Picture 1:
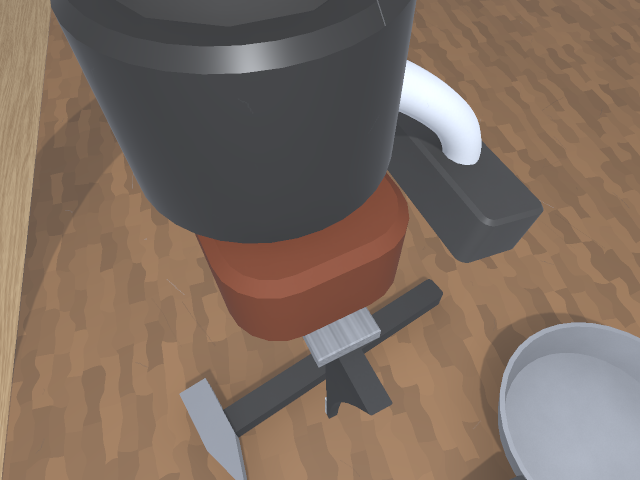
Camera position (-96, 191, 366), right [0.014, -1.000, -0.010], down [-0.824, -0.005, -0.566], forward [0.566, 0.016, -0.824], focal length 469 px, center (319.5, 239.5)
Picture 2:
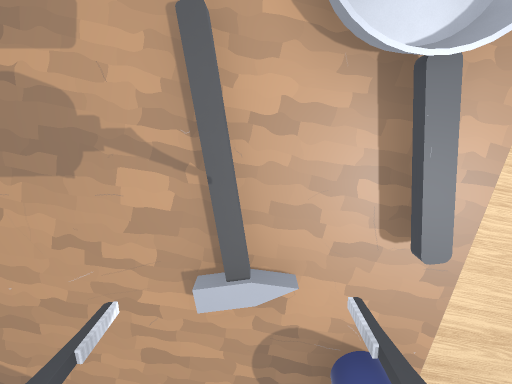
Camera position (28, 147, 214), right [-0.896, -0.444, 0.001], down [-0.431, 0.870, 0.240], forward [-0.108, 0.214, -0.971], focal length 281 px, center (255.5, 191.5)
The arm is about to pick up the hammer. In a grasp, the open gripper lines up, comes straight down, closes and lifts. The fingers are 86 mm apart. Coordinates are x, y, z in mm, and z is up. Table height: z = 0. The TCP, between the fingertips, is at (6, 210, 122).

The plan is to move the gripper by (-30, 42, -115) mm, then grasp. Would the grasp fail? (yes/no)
no

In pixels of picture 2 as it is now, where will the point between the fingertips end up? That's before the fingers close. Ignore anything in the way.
(255, 270)

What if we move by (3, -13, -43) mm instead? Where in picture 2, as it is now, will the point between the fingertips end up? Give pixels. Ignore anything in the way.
(244, 229)

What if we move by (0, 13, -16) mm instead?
(223, 304)

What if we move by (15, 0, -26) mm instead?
(207, 256)

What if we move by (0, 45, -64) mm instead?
(210, 295)
